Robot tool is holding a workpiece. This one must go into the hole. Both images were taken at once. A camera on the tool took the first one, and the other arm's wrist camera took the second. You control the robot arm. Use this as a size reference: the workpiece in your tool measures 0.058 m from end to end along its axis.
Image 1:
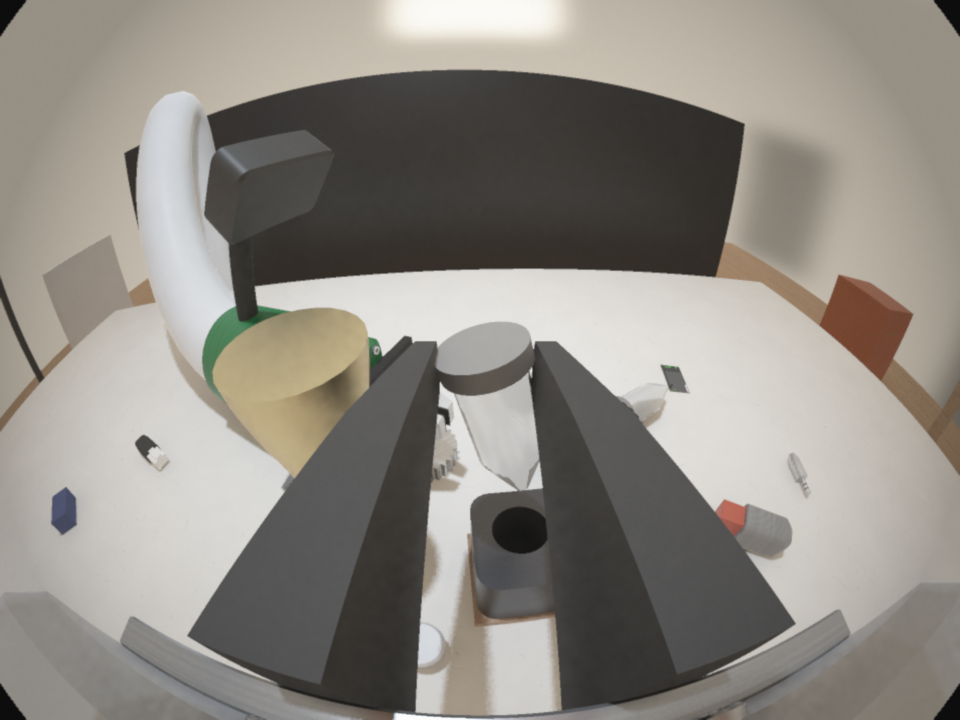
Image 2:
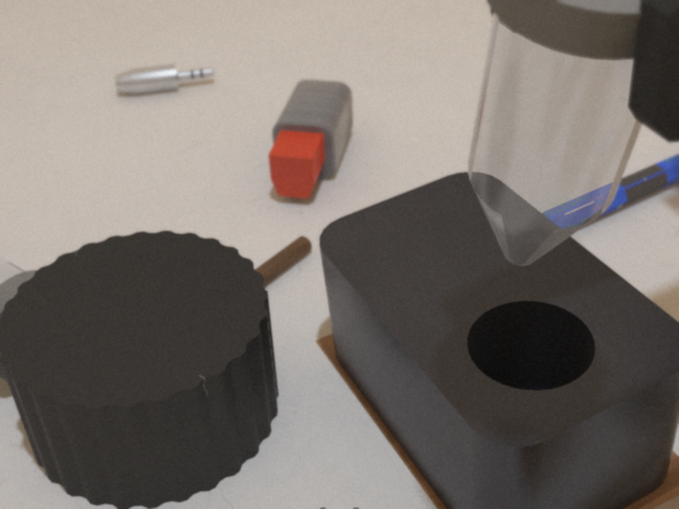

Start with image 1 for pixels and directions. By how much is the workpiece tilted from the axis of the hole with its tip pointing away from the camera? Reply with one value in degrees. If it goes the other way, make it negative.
+3
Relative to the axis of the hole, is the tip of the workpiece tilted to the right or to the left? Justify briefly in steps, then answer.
Tip at (521, 484)
50 mm back along its center line: (488, 370)
If it were straight, that would be at (534, 365)
The difference has a component of 45.7 px to the left
At about 3.68 px/mm, that's 45.7 / 3.68 = 12.4 mm
Its tail end leans asin(12.4 / 50) = 14° that way, so its tip points to the right
=> Right
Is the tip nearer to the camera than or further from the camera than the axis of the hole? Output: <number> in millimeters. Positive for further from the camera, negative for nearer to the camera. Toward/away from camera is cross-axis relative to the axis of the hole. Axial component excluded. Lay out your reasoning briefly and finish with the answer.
Image 1: tip at (521, 484), hole at (520, 529)
Image 2: tip at (520, 252), hole at (530, 343)
Let g be the gap along the axis, d the offset away from image 1's camera, and s the offset to the right in image 1
s ≈ -2.0 mm
In image 1 it looks 15.9 mm out along the axis: 0.54 g + 0.84 d + 0.01 s = 15.9
In image 2 it looks 14.8 mm out along the axis: 0.7 g - 0.27 d + 0.65 s = 14.8
Solving: g = 24.3 mm, d = 3.3 mm
=> +3.3
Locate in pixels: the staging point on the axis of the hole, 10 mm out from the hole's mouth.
(523, 515)
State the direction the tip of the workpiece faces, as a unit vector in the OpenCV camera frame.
[0.25, 0.83, 0.50]
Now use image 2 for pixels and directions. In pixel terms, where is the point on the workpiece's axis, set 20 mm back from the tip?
(542, 170)
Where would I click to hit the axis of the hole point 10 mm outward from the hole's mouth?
(532, 303)
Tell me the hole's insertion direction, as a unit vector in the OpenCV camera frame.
[0.10, 0.77, 0.63]
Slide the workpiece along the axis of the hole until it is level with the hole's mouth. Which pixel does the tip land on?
(516, 354)
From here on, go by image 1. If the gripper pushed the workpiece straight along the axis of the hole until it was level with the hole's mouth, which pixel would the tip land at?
(516, 521)
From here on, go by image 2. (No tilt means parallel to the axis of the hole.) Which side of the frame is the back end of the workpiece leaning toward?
Right
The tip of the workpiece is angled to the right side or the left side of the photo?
It is angled to the left side.
